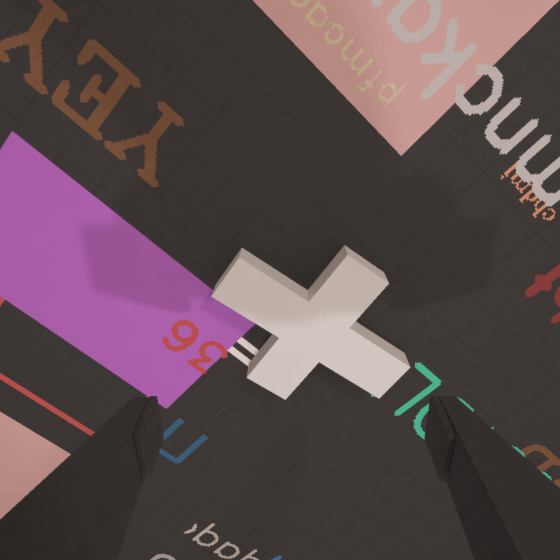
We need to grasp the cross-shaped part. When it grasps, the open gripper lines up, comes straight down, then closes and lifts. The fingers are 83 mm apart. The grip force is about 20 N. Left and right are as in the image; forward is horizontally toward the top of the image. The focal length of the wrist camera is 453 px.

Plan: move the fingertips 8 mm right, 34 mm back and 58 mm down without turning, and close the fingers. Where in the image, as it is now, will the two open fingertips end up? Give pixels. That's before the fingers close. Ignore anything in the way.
(218, 387) and (398, 387)

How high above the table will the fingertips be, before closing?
6 mm

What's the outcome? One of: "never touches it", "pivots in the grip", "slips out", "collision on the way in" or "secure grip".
slips out

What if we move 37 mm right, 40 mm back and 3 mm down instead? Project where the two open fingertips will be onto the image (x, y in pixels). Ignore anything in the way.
(277, 501) and (514, 501)

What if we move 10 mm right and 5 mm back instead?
(193, 428) and (456, 428)

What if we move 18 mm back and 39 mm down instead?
(190, 385) and (394, 385)

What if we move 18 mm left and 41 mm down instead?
(141, 345) and (351, 343)

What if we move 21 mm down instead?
(176, 375) and (410, 374)

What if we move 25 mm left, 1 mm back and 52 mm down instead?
(134, 332) and (332, 331)

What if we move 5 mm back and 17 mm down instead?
(174, 394) and (411, 393)
